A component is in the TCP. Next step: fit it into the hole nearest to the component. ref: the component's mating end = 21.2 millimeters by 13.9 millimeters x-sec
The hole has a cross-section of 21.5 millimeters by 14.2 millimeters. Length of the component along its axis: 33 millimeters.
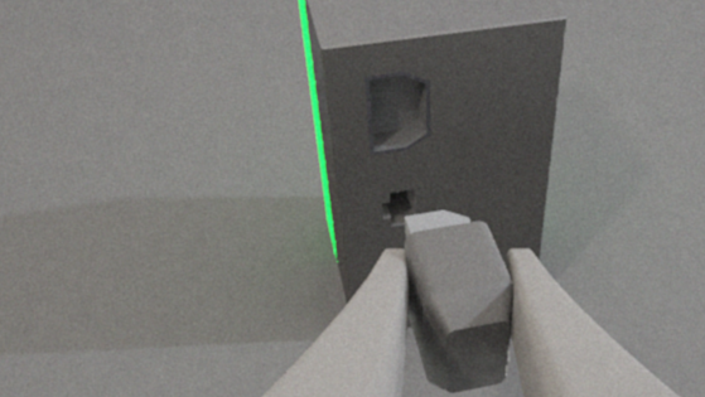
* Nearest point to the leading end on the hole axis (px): [441, 226]
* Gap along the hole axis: 45 mm
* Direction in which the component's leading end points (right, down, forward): [-0.23, -0.67, 0.70]

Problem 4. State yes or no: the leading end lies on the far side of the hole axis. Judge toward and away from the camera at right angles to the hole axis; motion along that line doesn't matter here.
Yes

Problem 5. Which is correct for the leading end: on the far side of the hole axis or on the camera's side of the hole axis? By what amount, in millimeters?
Far side, 5 mm
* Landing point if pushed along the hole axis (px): [396, 133]
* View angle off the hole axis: 35°
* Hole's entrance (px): [399, 113]
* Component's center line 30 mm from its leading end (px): [473, 348]
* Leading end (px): [437, 247]

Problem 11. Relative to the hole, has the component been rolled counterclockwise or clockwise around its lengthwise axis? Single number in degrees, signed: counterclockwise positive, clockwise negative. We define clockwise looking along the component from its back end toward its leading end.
0
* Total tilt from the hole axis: 0°
